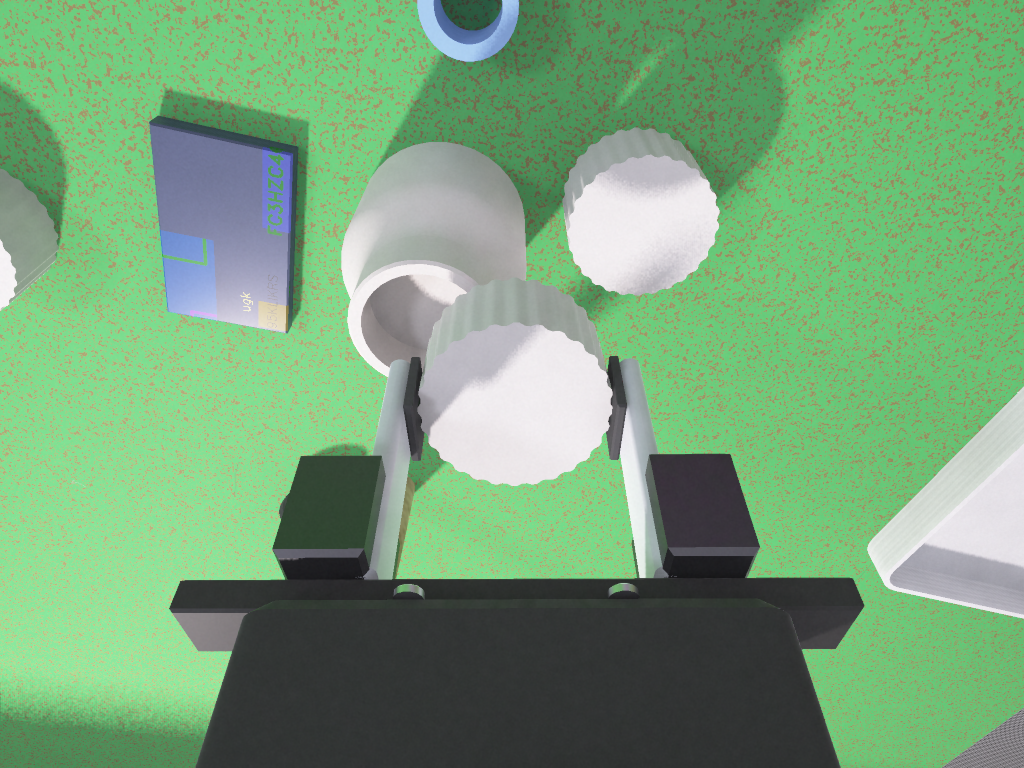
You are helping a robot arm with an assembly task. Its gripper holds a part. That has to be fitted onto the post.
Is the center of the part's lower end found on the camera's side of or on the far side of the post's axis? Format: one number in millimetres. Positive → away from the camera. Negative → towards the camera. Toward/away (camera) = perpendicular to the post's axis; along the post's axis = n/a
+4
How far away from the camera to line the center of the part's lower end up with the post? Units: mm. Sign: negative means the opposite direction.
-4
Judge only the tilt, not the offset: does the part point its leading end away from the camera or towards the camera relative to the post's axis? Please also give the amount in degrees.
Away, 6 deg
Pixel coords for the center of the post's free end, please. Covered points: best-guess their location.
[423, 329]
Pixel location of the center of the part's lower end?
[514, 358]
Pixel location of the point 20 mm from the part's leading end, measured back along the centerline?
[515, 401]
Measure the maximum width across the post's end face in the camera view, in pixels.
146 px
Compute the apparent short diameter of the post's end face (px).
120 px
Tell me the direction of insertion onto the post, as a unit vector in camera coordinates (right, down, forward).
[0.00, -0.61, 0.79]
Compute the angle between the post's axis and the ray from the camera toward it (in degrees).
34 deg
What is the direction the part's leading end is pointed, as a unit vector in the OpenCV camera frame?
[-0.01, -0.52, 0.85]
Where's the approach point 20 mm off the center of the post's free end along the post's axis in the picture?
[413, 377]
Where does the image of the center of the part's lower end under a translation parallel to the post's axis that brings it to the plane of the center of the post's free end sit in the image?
[514, 349]
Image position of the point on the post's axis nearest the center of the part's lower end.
[421, 337]
